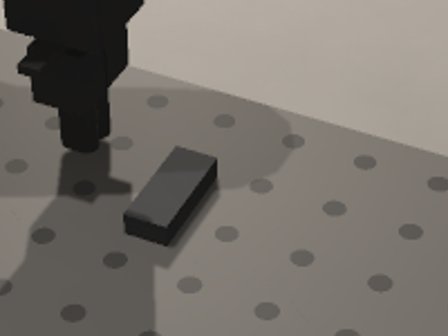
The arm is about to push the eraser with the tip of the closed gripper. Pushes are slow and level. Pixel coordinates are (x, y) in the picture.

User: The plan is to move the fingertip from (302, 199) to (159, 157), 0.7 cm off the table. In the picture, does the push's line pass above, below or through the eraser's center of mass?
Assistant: Above it

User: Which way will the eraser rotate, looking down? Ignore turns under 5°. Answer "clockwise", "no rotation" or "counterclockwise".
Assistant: counterclockwise
